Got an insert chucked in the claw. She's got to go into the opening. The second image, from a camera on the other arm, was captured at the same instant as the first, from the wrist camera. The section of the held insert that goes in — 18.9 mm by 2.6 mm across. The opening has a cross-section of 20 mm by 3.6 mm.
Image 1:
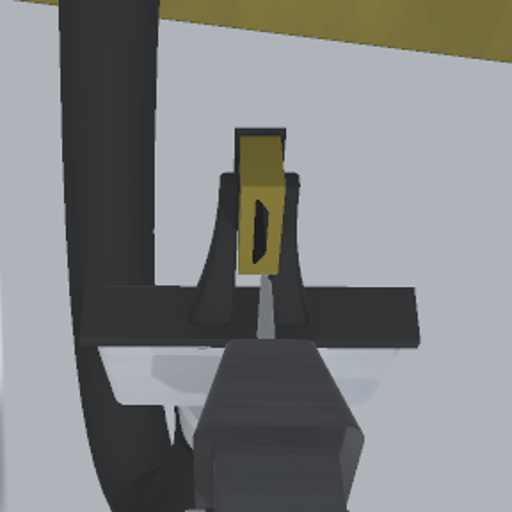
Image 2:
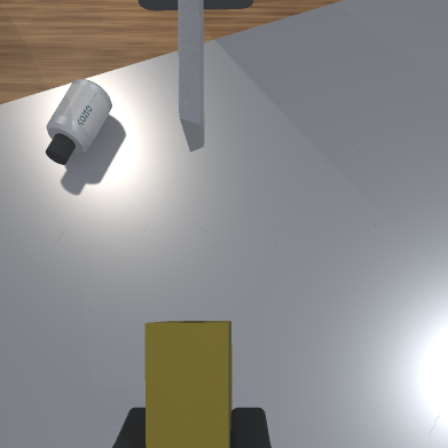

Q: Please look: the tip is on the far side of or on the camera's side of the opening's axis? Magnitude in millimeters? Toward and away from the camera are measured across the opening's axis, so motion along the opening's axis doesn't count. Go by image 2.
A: far side, 0.5 mm
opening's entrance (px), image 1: (260, 233)
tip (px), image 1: (264, 301)
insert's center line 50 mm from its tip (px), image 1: (273, 476)
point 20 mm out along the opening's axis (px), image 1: (263, 282)
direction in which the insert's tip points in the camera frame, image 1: [0.03, -0.77, 0.64]
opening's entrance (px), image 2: (194, 321)
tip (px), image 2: (193, 136)
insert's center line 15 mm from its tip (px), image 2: (192, 34)
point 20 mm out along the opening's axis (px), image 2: (193, 188)
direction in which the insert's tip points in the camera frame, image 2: [0.01, 1.00, 0.04]
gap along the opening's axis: 27.8 mm
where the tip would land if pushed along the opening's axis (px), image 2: (194, 321)
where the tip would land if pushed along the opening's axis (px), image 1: (260, 231)
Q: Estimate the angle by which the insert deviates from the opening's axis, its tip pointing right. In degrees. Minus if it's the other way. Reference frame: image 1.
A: 0
